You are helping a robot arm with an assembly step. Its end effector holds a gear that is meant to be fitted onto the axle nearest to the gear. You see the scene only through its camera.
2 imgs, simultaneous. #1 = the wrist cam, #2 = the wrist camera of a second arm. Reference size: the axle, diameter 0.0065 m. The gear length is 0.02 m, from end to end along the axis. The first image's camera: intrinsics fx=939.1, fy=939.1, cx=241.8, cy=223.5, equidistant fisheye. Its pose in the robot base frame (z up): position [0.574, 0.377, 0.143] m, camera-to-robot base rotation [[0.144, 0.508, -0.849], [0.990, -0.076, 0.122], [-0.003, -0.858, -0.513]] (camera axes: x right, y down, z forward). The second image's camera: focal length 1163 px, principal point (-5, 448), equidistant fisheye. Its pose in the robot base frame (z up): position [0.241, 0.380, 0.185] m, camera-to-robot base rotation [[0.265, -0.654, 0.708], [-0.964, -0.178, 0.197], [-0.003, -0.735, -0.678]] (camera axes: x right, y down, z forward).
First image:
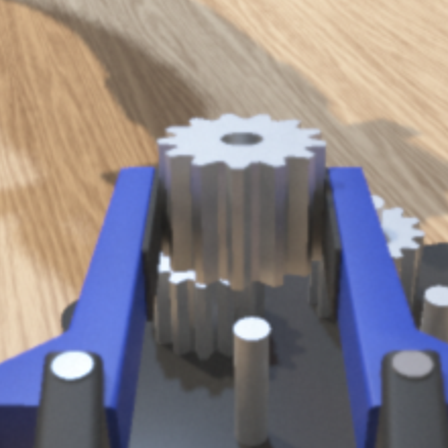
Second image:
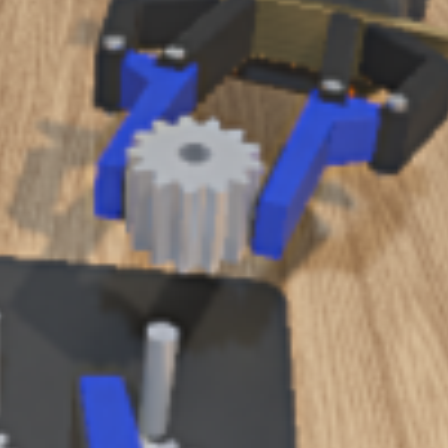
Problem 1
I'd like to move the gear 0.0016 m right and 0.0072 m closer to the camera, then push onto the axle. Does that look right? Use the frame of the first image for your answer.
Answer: Not yet. That move goes the wrong way. Tilt the gear's tail end 7° closer to the camera, pivoting on its lower end. Move the gear 0.0016 m right and 0.0072 m farther from the camera. Then slide it straight on.
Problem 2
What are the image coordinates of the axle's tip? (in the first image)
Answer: (251, 328)
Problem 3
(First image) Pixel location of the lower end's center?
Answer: (242, 252)
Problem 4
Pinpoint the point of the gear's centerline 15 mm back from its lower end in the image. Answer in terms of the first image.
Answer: (242, 167)
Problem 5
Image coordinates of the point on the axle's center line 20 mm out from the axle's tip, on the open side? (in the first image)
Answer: (252, 235)
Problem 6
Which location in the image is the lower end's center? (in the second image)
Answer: (189, 232)
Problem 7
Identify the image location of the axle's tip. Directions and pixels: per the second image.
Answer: (162, 332)
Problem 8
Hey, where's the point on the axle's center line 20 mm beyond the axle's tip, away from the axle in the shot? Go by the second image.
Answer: (170, 253)
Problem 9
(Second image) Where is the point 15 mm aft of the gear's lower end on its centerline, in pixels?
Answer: (193, 173)
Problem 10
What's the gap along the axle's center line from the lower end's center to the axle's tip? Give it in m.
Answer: 0.0213 m
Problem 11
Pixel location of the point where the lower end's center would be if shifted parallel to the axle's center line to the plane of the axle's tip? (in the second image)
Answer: (179, 316)
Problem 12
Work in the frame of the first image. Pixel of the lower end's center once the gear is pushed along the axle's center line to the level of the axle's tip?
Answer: (242, 353)
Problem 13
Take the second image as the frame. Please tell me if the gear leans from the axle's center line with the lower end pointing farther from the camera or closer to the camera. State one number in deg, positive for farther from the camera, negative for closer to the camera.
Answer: 7
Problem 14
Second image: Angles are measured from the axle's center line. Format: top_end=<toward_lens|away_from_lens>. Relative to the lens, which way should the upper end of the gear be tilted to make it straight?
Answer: top_end=away_from_lens
